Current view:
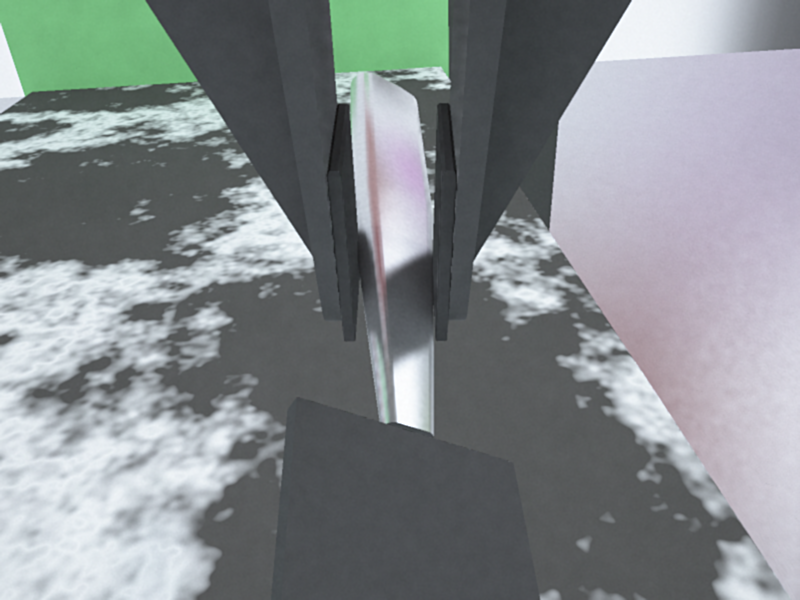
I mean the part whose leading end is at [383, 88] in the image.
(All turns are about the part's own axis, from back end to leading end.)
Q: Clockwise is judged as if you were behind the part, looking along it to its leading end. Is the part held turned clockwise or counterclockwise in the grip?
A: Clockwise
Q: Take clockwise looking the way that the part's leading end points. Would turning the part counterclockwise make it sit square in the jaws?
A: Yes
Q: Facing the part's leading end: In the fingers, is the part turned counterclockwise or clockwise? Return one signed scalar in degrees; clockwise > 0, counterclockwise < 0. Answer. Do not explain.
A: -31
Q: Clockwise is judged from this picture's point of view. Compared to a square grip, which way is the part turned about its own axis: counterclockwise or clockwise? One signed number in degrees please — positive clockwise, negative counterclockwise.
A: 31
